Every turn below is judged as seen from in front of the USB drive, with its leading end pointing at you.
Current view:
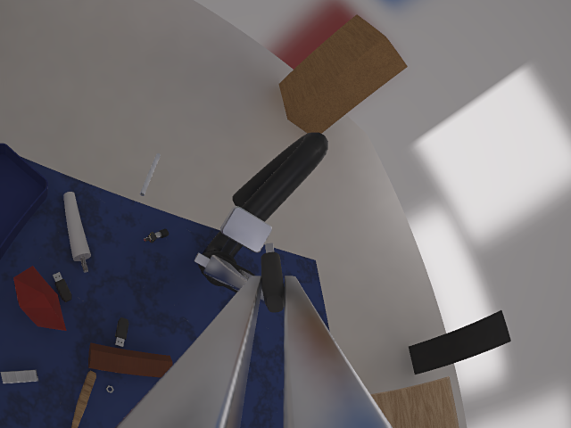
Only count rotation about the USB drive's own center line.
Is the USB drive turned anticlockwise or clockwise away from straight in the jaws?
Clockwise
